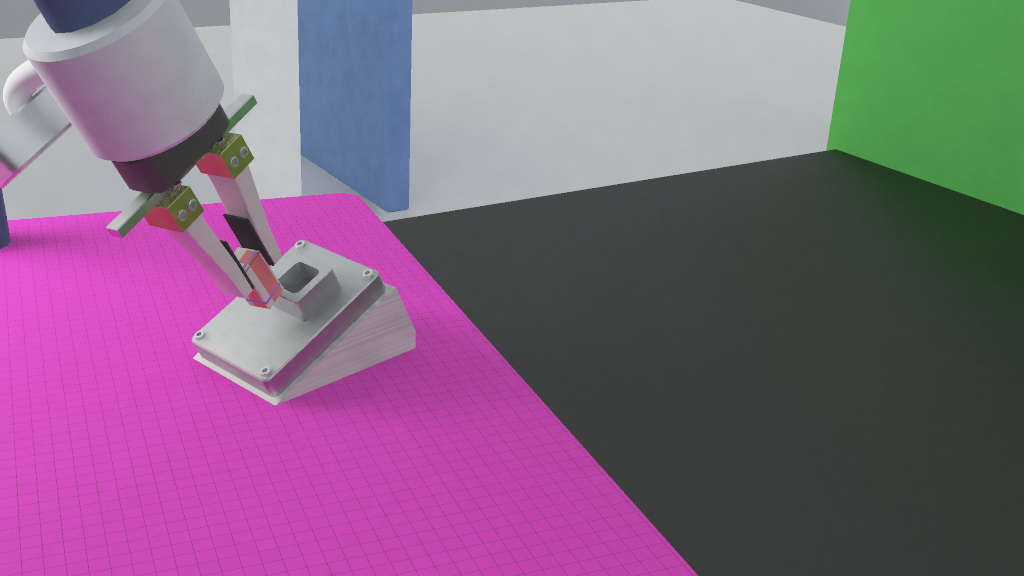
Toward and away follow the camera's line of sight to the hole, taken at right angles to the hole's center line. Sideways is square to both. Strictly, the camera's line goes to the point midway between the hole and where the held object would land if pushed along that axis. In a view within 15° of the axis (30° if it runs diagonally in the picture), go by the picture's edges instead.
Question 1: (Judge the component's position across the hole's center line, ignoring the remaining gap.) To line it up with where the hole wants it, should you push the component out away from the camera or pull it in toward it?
Push out
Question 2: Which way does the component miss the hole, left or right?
left
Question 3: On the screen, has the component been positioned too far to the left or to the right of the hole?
It has been positioned too far to the left.
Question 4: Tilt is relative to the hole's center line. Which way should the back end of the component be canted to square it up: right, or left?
It should be canted right.
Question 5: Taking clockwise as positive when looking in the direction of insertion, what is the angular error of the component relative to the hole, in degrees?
-14°
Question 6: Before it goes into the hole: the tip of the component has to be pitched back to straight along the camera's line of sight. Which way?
Toward the lens
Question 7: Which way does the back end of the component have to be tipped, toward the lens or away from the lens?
Away from the lens
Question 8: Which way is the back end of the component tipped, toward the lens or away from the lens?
Toward the lens
